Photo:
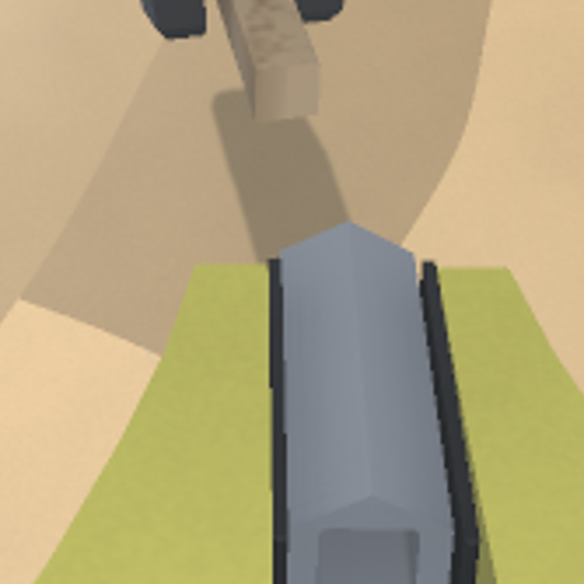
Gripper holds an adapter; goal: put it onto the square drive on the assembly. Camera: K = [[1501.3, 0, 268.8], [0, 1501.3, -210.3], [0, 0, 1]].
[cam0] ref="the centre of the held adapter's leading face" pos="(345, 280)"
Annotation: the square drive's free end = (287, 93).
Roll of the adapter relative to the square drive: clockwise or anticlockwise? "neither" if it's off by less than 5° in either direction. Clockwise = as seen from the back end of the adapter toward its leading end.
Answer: neither
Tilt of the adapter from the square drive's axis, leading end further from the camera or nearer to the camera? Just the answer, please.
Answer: Further
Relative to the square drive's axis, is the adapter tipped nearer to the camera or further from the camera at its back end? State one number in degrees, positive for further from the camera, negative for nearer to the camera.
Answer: -9.2
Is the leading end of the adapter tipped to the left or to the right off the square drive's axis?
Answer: Right
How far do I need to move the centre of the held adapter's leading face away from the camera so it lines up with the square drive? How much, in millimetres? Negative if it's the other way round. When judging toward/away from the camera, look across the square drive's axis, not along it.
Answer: -1.6
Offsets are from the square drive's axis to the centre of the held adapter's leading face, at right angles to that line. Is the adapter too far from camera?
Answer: Yes
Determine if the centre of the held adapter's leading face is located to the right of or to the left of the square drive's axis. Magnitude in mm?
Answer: Left, 0.8 mm
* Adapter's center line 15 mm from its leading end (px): (356, 418)
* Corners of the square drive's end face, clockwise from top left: (256, 71), (321, 63), (318, 114), (254, 123)
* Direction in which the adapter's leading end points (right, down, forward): [-0.01, -0.39, 0.92]
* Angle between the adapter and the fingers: 0.0°
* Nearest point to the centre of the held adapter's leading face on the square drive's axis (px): (349, 264)
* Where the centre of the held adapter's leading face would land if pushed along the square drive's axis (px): (284, 107)
